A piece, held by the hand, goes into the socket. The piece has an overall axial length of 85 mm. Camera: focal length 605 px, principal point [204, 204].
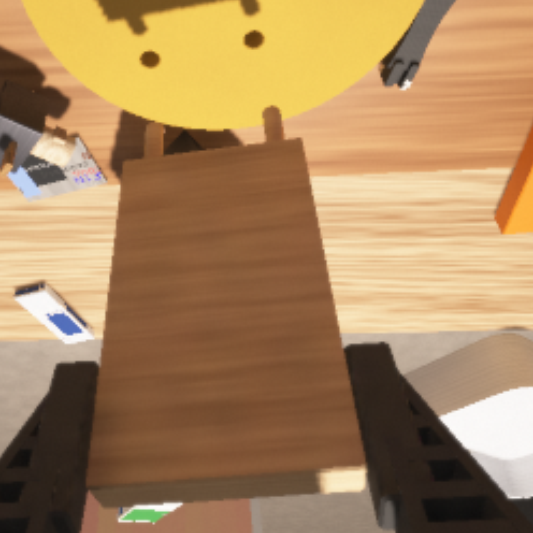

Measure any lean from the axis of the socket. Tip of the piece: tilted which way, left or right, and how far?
2° to the right

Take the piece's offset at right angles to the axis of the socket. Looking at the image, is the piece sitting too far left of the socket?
No

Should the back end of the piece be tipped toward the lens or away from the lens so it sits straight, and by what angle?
Away from the lens, 4°

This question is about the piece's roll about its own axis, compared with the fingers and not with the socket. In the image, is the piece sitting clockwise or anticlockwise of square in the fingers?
anticlockwise

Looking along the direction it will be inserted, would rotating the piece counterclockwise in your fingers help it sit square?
No

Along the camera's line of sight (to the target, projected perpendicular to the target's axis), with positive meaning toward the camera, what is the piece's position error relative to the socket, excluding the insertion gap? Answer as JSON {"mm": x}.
{"mm": -2}

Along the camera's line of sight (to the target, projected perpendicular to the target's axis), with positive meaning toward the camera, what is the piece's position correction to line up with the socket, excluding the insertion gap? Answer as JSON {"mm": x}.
{"mm": 2}
